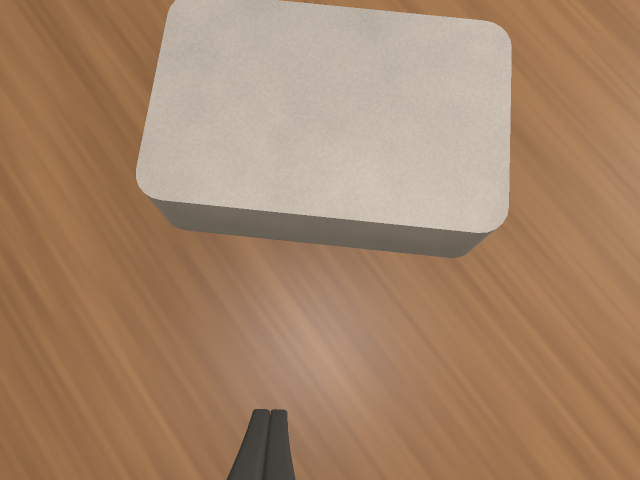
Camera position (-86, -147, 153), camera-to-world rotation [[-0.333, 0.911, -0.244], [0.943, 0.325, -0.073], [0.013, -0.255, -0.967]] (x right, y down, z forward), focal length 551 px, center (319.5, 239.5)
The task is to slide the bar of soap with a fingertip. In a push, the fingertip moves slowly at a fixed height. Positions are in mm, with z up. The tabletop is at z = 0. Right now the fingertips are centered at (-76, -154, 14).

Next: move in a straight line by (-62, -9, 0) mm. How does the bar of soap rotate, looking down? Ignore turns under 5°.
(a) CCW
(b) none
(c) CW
b

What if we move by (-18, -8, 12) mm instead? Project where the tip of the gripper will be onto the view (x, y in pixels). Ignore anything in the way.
(261, 327)
